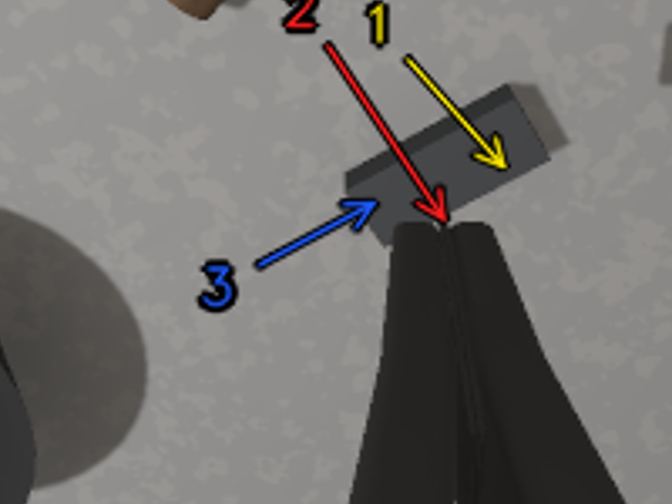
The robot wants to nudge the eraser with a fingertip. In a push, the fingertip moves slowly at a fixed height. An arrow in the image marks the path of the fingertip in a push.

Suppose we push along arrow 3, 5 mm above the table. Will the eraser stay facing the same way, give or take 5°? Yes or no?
Yes
